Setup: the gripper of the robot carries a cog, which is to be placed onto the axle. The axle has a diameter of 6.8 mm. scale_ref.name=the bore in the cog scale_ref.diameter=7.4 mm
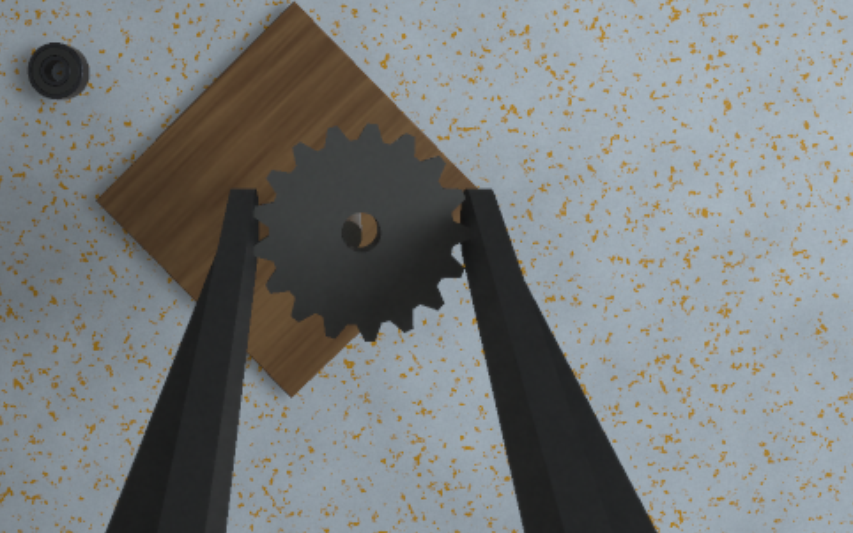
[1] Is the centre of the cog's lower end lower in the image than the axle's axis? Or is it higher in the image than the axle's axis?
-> higher
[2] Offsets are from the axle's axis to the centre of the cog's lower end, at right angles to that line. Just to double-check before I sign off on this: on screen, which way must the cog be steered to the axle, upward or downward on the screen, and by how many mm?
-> Downward, 3 mm
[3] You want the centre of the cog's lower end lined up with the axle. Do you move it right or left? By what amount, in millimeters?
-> left, 3 mm
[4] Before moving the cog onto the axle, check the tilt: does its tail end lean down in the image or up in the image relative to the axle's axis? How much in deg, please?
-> up, 3.3°
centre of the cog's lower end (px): (358, 228)
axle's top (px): (346, 235)
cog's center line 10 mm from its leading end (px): (360, 232)
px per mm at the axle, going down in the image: 4.6
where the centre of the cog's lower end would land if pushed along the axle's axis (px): (358, 222)
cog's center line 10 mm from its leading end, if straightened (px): (359, 235)
